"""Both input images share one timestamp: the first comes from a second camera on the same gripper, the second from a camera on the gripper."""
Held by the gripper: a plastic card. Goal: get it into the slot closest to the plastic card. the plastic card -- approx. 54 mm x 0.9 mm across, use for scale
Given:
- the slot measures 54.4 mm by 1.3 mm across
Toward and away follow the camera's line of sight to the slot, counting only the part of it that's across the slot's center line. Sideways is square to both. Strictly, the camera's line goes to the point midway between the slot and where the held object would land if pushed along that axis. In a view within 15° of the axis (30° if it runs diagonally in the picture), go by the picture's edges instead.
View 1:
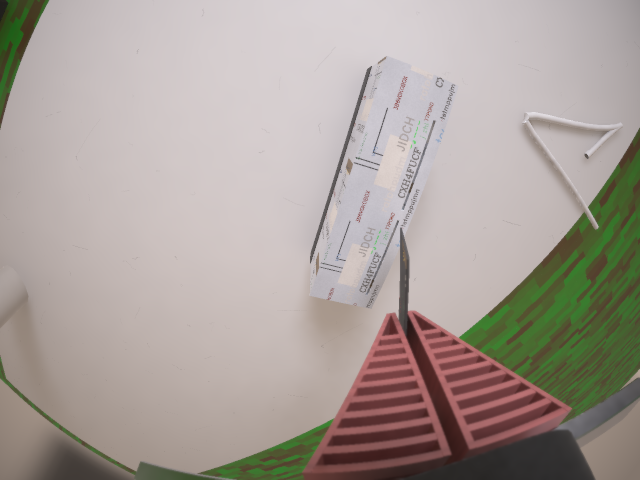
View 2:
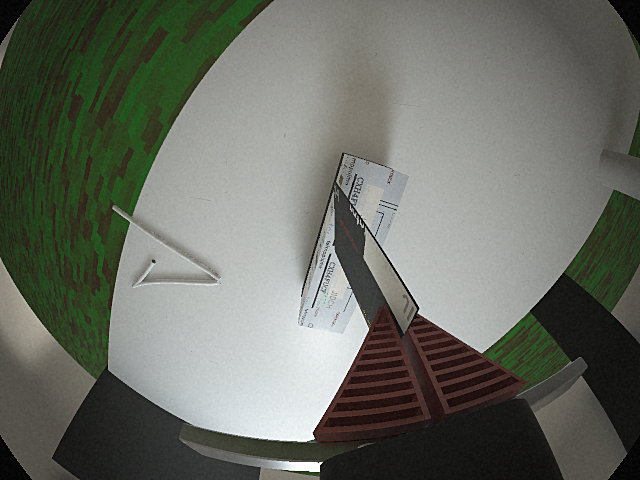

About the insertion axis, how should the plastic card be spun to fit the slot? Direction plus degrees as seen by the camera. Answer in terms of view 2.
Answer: CW 20°
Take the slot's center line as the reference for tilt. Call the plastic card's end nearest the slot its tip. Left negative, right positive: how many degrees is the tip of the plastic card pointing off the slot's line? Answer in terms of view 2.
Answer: -11°
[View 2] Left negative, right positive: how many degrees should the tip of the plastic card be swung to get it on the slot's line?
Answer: 11°
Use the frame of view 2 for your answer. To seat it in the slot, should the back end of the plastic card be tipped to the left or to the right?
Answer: left
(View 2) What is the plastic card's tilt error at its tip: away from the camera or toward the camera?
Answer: The tip is off by 20° toward the camera.
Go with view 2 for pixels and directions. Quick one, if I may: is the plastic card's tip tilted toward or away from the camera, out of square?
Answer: Toward
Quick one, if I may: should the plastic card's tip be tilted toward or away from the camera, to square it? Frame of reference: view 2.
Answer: Away
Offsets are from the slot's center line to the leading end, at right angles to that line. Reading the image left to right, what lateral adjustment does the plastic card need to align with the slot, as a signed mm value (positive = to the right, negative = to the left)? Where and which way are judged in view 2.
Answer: +7.3 mm
